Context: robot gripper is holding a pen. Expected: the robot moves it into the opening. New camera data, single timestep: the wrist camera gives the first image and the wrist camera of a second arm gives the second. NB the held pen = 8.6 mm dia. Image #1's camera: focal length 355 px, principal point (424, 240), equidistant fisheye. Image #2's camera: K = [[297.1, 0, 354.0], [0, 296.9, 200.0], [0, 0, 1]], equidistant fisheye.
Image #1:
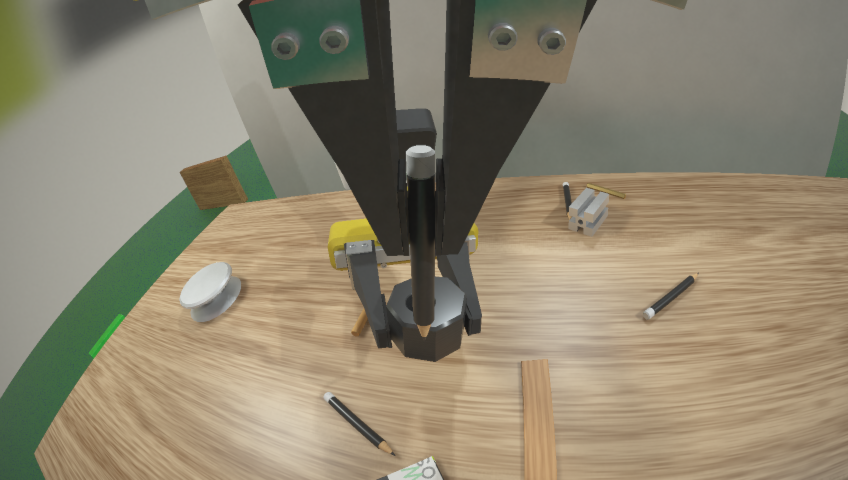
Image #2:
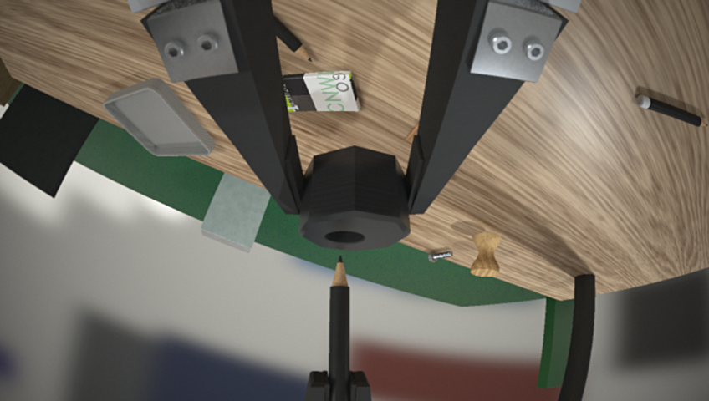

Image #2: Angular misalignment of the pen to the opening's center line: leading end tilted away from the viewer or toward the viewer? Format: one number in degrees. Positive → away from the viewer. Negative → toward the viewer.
0
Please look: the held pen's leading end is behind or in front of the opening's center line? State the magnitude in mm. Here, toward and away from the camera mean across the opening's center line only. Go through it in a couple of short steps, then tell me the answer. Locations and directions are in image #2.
Image #2: leading end at (340, 255), opening at (344, 238)
Image #1: leading end at (424, 339), opening at (420, 301)
Let g be the gap along the axis, d the offset away from image #2's camera, and s the offset to the right in image #2
s ≈ -1.5 mm
In image #2 it looks 7.7 mm out along the axis: 0.95 g + 0.32 d = 7.7
In image #1 it looks -16.7 mm out along the axis: 0.71 g - 0.7 d + 0.08 s = -16.7
Solving: g = 0.1 mm, d = 23.8 mm
So: behind, 23.8 mm
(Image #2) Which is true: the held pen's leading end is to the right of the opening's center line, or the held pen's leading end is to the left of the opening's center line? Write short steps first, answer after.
Leading end at (340, 255), opening at (344, 238)
Gap along the axis ≈ 0.2 mm
Pushed straight in, it lands at (340, 255)
Its miss has a component of 3.8 px to the left
Scale that way ≈ 2.51 px/mm
Offset = 3.8 / 2.51 = 1.5 mm
So: left
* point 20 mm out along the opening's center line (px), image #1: (419, 269)
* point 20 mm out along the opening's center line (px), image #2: (343, 293)
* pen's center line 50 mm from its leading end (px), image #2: (339, 371)
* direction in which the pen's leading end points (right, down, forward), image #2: [0.00, -0.90, 0.43]
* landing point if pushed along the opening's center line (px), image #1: (424, 340)
